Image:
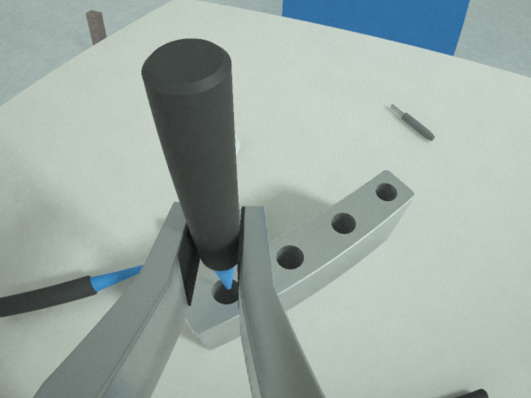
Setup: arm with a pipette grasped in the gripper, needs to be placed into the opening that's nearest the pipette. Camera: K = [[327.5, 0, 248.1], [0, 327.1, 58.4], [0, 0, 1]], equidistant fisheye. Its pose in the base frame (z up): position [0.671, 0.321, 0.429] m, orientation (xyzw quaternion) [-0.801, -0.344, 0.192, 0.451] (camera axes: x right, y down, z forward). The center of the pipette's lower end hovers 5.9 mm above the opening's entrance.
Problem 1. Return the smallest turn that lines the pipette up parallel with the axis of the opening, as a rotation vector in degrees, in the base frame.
[-3, -3, 0]

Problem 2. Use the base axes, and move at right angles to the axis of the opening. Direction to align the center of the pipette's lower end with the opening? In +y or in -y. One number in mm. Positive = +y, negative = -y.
-0.8

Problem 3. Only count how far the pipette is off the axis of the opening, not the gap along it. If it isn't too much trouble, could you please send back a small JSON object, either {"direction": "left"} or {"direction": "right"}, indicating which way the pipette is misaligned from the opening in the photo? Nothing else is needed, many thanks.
{"direction": "right"}

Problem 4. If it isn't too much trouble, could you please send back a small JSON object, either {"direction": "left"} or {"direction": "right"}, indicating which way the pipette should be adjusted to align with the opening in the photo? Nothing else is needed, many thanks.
{"direction": "left"}

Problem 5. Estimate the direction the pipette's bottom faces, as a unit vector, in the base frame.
[-0.05, 0.06, -1.00]

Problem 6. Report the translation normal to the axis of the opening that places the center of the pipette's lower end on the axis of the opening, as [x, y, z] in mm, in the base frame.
[-0.9, -0.8, 0.0]

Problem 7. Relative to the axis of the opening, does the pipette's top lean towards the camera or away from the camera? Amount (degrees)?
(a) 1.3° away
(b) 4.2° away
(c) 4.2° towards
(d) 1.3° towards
c

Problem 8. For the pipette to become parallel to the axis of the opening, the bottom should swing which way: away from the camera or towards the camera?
towards

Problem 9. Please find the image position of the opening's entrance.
(226, 291)

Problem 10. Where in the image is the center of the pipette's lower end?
(228, 287)

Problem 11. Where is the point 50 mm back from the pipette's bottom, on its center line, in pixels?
(219, 245)

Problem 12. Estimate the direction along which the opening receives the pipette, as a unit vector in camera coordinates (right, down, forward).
[0.00, 0.85, 0.52]

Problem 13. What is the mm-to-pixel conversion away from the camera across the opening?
2.1

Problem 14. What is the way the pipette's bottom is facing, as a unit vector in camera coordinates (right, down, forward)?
[0.00, 0.81, 0.58]

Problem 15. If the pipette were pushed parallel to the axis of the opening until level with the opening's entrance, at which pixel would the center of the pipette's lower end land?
(229, 291)
